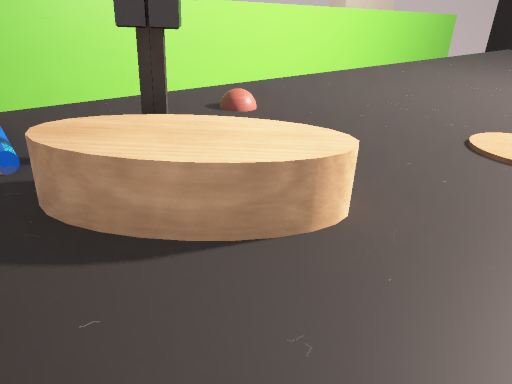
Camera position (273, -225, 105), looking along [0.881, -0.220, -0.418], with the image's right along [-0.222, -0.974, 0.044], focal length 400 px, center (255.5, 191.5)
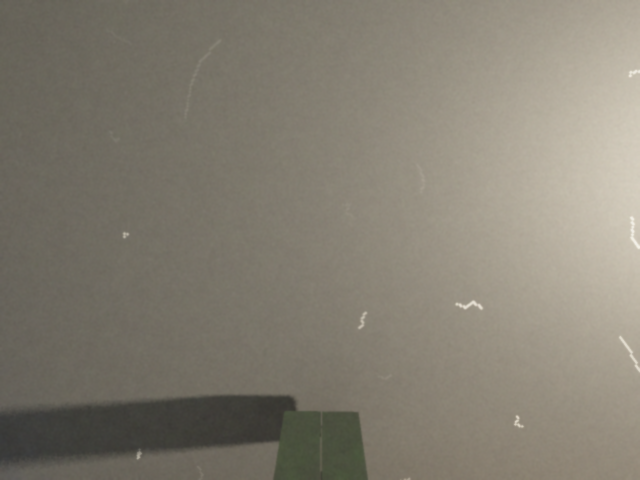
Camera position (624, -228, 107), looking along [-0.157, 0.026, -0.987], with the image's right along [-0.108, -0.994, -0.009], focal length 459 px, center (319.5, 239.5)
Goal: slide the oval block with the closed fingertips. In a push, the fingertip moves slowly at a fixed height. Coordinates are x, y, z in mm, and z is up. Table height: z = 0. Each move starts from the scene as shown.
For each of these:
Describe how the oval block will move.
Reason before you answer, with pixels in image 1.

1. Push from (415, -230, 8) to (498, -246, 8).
Center of mass: (197, 169)
Path: (181, 260) to (199, 180)
The line of the push goes through the center of mass.
That leaves almost no lever to turn it.
Answer: It slides along with almost no turn.

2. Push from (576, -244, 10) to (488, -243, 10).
Center of mass: (197, 169)
Path: (187, 139) to (196, 184)
Looking along the push, its line passes 1 mm right of the center of mass.
That leaves almost no lever to turn it.
Answer: It slides along with almost no turn.

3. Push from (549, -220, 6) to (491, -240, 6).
Center of mass: (197, 169)
Path: (155, 156) to (191, 188)
The line of the push goes through the center of mass.
That leaves almost no lever to turn it.
Answer: It slides along with almost no turn.
